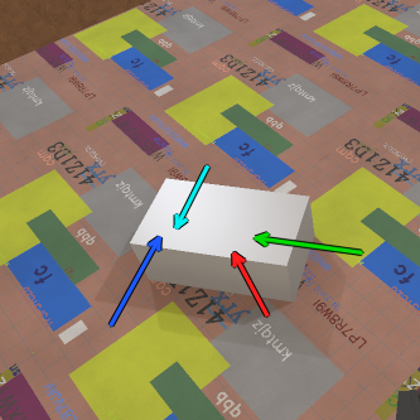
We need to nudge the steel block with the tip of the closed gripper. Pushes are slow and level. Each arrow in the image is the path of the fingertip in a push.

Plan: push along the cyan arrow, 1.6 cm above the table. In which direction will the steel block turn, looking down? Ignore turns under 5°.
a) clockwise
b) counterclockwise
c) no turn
b
